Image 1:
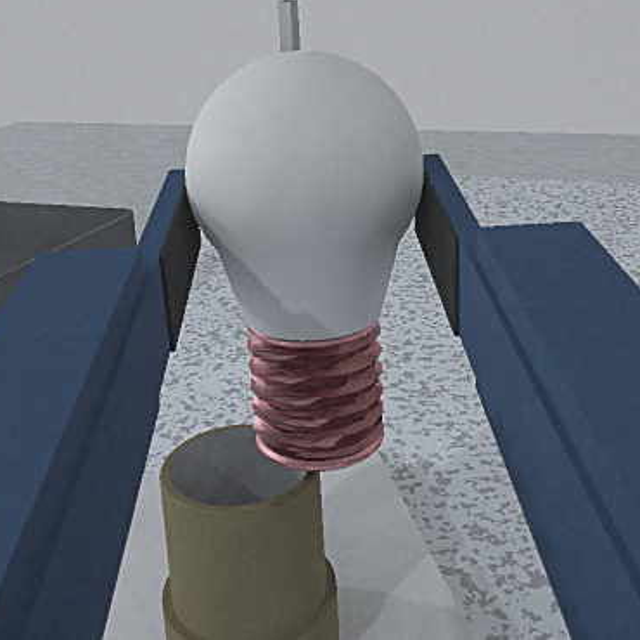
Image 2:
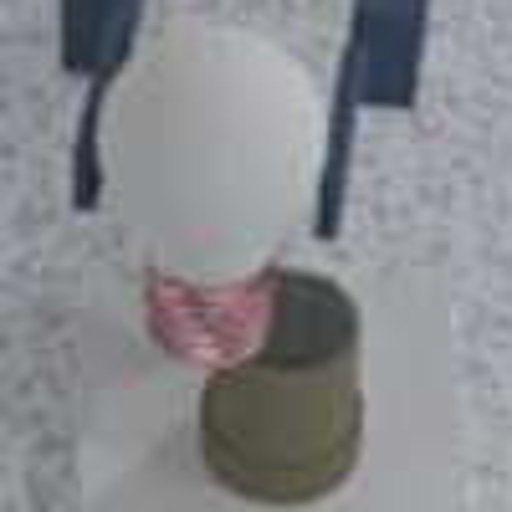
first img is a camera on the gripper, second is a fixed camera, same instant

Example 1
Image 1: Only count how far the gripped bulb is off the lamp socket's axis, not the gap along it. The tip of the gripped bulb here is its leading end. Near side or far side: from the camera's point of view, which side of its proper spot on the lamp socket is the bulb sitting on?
Far side

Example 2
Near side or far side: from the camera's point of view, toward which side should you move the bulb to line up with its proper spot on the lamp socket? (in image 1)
Near side

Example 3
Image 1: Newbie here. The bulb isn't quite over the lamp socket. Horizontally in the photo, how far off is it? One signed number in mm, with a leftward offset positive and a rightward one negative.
-15.9 mm

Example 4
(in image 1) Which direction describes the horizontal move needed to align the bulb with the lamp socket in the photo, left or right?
Left

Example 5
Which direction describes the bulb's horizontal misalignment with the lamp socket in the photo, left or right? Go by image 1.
Right
